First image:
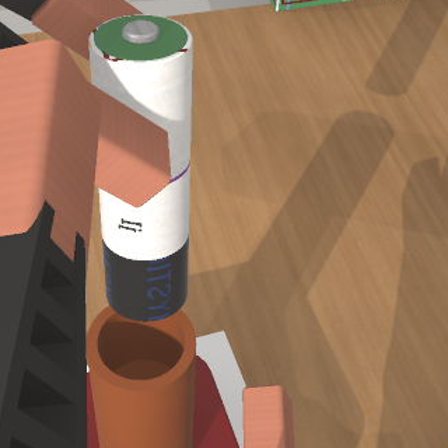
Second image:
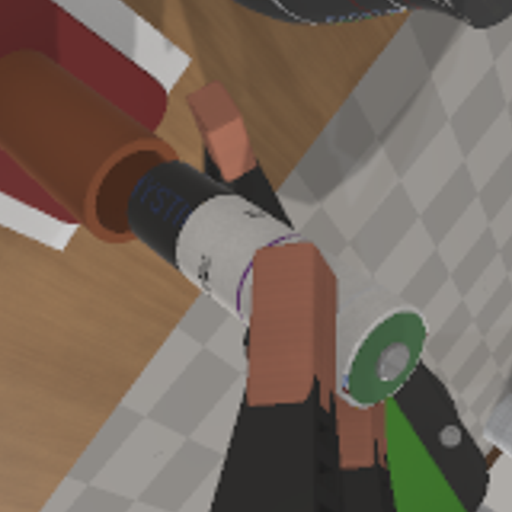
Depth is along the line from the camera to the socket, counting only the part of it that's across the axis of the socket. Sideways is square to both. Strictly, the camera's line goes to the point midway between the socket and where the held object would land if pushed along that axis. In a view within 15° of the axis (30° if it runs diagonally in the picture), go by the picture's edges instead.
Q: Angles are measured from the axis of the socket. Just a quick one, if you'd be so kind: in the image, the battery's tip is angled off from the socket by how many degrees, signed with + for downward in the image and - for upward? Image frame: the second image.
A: +2°

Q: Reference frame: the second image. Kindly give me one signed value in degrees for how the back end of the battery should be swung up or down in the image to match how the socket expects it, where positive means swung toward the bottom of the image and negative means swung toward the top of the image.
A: +2°

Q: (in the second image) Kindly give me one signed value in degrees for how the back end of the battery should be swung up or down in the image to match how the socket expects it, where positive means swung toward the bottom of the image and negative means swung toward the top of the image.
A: +2°

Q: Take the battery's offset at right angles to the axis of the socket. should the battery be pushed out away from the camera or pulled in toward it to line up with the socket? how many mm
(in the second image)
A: pushed out away from the camera, 3.5 mm

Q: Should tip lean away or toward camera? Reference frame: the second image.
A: toward

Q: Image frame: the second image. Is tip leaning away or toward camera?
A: away

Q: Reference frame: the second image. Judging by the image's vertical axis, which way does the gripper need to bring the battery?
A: Down

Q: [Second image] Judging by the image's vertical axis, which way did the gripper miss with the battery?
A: Up
